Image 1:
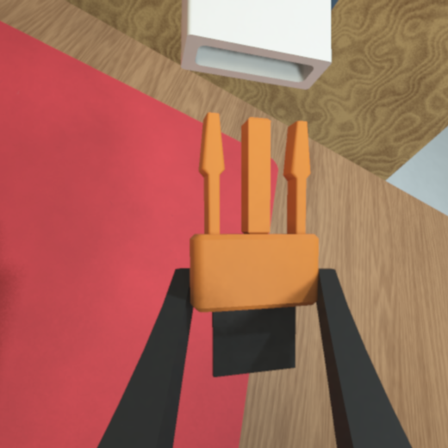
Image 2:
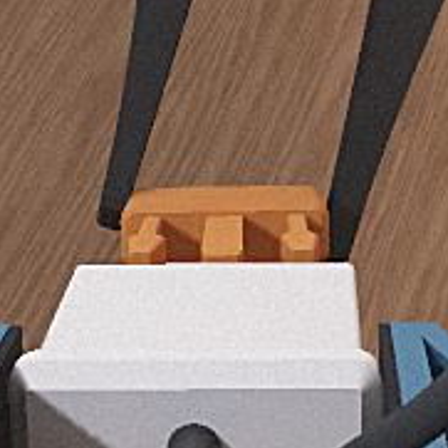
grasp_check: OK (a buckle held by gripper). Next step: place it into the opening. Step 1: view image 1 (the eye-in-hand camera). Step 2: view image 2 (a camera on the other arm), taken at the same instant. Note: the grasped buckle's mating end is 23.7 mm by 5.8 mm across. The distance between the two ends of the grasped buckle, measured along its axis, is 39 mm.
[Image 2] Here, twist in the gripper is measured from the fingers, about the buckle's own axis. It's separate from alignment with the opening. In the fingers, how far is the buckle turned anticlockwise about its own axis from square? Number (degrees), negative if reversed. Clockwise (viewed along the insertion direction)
-17

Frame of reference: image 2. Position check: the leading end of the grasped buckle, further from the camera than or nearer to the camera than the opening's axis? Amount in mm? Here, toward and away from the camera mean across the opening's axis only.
0 mm

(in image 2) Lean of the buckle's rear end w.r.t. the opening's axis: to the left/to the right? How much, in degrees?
Left, 1 degree

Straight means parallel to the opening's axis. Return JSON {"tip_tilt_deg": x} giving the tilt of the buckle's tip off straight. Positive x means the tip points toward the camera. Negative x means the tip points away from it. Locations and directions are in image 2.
{"tip_tilt_deg": 8}

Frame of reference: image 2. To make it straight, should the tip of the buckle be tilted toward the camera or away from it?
The tip should be tilted 8° away from the camera.
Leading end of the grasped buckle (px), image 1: [255, 120]
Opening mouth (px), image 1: [255, 65]
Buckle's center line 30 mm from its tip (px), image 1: [255, 262]
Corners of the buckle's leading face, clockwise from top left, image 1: [207, 112], [307, 121], [296, 128], [202, 120]
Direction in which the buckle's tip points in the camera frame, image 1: [0.00, -1.00, -0.09]
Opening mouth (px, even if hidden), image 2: [215, 317]
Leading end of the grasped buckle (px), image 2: [222, 275]
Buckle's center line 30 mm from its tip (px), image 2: [225, 228]
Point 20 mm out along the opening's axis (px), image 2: [225, 255]
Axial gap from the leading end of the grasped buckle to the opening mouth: 12 mm
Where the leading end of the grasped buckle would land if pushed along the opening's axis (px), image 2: [215, 315]
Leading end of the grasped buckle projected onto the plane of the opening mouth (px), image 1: [255, 64]
